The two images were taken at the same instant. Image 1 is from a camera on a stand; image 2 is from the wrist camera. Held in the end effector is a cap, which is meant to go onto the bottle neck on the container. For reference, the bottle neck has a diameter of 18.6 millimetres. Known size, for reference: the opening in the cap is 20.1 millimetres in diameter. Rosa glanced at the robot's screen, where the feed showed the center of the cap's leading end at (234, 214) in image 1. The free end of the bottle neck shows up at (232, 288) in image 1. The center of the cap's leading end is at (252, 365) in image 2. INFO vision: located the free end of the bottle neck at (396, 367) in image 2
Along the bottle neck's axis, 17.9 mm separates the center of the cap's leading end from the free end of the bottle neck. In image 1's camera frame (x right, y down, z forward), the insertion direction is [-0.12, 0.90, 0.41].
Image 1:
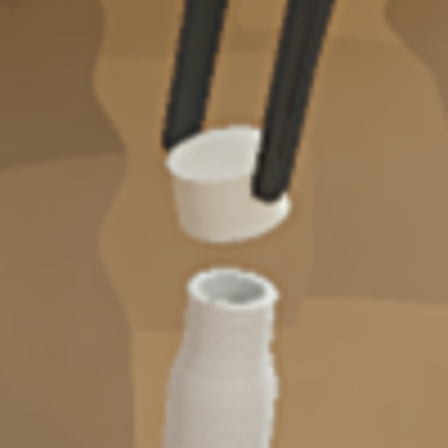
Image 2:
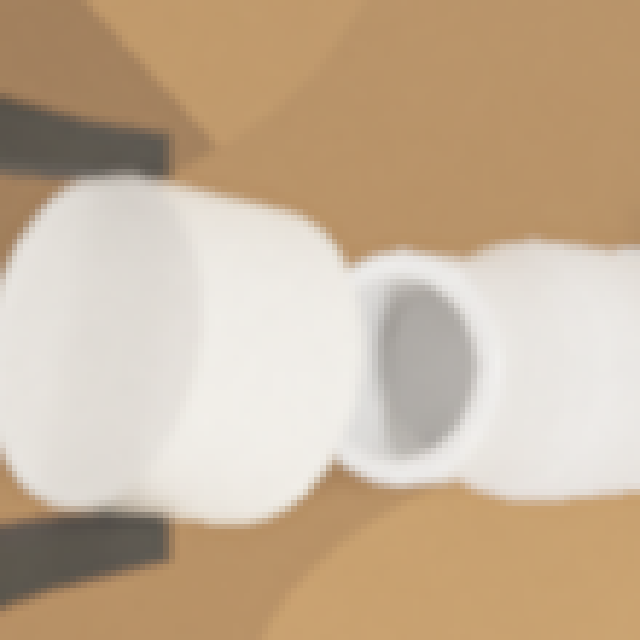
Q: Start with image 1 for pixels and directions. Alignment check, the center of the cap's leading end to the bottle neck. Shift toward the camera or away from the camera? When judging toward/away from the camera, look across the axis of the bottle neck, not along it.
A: Away
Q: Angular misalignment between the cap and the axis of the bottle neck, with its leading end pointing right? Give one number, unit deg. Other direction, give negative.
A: 14
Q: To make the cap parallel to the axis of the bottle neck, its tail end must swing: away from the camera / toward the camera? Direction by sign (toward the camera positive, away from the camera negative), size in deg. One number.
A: -6
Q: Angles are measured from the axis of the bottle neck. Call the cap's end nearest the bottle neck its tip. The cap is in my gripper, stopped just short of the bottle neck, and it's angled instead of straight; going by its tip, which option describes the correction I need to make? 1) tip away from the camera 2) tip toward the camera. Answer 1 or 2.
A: 2
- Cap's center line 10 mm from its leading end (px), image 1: (226, 173)
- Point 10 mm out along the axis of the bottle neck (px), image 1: (236, 246)
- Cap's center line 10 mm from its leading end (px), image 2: (145, 347)
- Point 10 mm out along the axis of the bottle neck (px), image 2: (330, 366)
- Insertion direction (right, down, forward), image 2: [0.40, 0.04, 0.92]
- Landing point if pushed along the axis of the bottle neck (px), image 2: (377, 367)
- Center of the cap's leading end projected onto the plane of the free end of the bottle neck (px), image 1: (226, 290)
